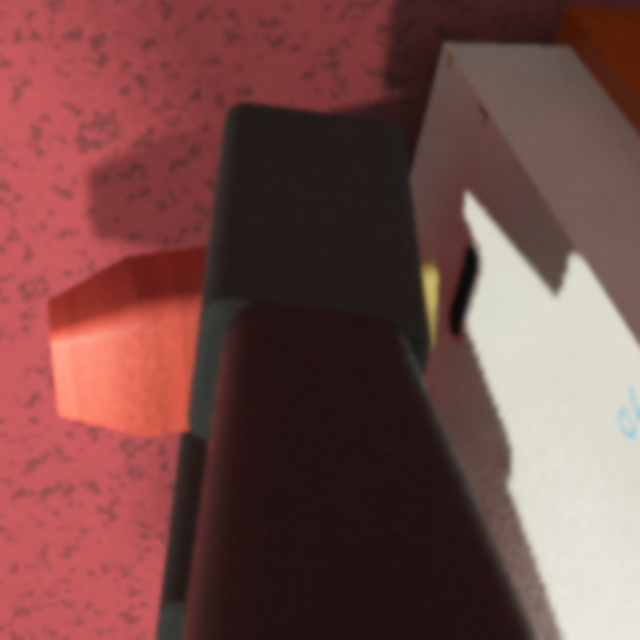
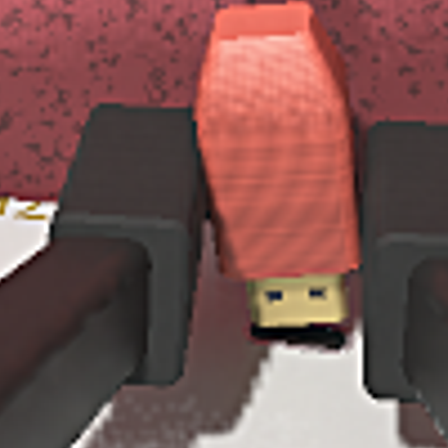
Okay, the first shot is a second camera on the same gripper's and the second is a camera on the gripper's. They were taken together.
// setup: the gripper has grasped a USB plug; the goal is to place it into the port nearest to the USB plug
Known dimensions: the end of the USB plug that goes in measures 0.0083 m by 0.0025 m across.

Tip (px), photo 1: (433, 303)
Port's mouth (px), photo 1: (464, 291)
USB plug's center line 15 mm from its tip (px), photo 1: (241, 330)
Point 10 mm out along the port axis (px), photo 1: (343, 295)
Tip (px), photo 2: (300, 317)
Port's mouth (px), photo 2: (298, 335)
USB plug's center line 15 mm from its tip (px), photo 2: (281, 169)
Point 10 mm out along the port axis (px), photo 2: (304, 242)
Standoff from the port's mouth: 0.003 m
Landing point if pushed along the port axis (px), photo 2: (298, 345)
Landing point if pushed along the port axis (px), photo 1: (470, 301)
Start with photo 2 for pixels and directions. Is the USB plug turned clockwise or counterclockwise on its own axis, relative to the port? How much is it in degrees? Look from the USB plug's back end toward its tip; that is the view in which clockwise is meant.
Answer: 5 degrees counterclockwise
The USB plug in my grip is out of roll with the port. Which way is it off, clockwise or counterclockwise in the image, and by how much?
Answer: Counterclockwise, by 5°.
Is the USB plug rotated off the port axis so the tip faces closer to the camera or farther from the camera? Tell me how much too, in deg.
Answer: 2 degrees closer
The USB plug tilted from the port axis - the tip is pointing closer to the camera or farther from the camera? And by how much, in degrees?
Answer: 2 degrees closer
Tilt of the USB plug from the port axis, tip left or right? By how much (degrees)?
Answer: 9 degrees right
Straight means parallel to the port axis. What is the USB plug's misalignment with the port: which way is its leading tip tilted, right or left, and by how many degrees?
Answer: Right, 9 degrees
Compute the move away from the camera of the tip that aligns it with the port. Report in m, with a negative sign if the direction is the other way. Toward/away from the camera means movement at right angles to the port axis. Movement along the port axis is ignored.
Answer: 0.001
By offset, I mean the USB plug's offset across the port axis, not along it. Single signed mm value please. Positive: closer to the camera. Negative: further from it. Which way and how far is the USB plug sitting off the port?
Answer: 1
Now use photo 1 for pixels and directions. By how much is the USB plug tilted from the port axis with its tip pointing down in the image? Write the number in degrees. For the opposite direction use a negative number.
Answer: -6
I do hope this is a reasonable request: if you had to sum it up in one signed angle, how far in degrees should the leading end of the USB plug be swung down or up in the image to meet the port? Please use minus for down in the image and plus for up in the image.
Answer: -6°
